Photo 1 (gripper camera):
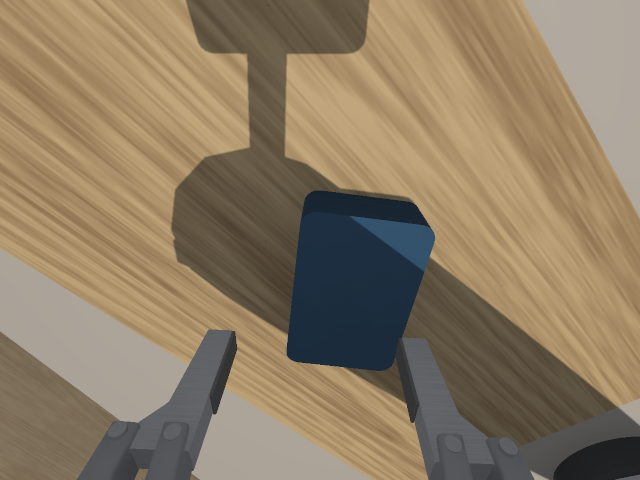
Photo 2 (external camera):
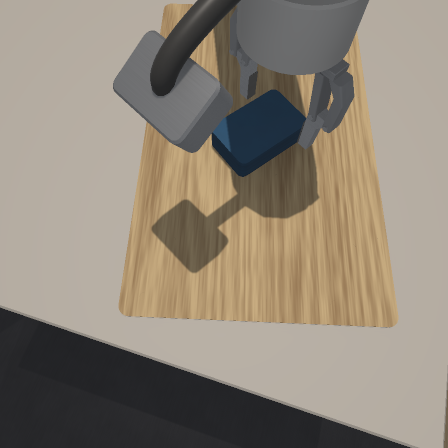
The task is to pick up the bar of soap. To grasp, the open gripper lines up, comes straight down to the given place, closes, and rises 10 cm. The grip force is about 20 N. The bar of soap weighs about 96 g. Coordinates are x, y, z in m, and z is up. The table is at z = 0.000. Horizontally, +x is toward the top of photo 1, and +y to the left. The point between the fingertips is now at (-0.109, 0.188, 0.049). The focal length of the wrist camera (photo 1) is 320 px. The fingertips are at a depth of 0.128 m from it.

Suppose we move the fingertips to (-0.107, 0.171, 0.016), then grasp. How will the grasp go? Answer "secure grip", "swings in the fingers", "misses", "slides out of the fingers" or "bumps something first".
secure grip

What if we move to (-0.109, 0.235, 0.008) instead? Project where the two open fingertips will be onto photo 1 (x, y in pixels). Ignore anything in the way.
(165, 278) and (289, 283)

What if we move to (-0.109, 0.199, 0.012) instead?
(232, 283) and (360, 289)
